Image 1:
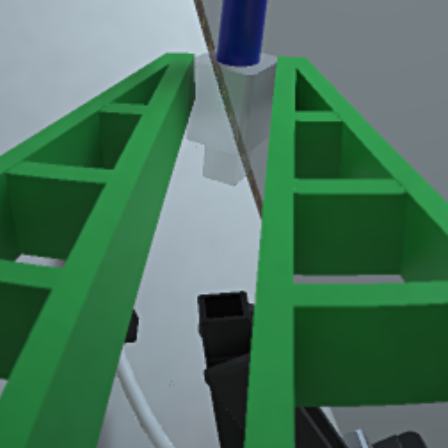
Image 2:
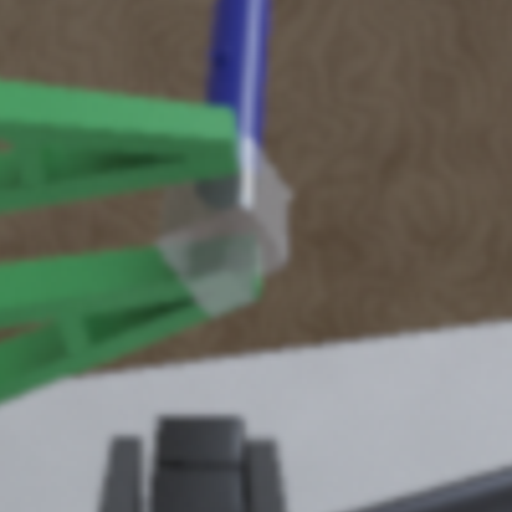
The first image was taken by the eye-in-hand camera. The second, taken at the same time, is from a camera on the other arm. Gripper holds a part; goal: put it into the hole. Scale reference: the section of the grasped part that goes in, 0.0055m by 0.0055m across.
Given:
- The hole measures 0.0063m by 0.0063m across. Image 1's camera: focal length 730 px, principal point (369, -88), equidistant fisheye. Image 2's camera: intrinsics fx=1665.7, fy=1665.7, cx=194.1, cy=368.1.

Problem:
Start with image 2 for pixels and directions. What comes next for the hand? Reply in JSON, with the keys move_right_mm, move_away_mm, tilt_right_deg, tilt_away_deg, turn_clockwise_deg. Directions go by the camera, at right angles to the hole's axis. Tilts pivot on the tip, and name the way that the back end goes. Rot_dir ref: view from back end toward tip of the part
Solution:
{"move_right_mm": -0.7, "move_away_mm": 2.6, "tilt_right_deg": 0, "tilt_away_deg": 9, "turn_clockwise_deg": -30}

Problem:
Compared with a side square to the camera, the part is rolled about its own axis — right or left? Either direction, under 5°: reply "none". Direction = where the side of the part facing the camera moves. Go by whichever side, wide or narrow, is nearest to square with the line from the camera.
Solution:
left

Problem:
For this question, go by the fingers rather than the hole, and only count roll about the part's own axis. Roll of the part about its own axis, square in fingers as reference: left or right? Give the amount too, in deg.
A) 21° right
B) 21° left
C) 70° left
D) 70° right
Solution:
B
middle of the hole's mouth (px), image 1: (223, 306)
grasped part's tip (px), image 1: (225, 175)
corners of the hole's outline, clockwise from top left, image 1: (204, 297), (240, 294), (244, 315), (206, 318)
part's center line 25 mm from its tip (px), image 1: (242, 22)
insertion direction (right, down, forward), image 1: [0.00, 0.99, 0.12]
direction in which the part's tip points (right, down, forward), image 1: [-0.15, 0.99, 0.07]
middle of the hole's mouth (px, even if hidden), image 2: (200, 447)
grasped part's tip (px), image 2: (218, 293)
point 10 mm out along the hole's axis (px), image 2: (205, 389)
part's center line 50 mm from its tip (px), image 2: (237, 45)
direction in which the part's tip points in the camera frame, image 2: [-0.06, 0.69, -0.72]
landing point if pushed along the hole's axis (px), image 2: (209, 427)
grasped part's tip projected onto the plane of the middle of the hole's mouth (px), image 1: (237, 302)
